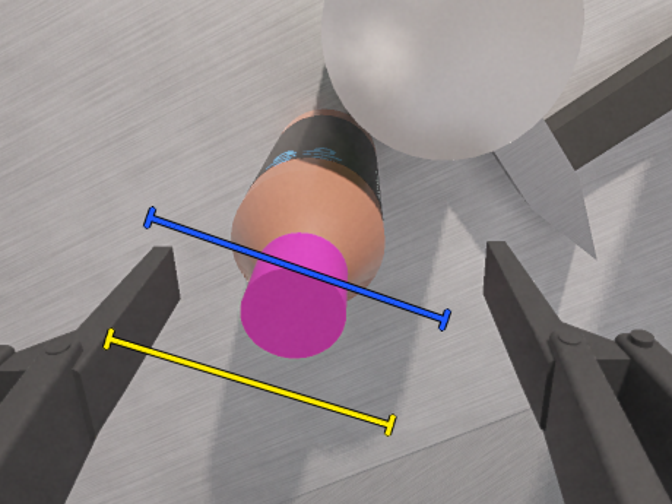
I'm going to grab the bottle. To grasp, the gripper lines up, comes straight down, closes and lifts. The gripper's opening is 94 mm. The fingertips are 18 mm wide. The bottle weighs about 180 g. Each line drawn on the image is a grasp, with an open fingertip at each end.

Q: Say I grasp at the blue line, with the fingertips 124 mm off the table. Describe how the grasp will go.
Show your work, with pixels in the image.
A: Open fingertips: (149, 217) and (444, 319)
Way in: clear.
The fingers overlap it by 22 mm from their tips.
Width at the pads: 27 mm
Once gripped, the pads press on it head-on.
Weight: about 180 g
Center of mass: (317, 201), 1 mm horizontally from the middle of where it's gripped
The pads can hold that.
Answer: It's held firmly, and lifts cleanly.
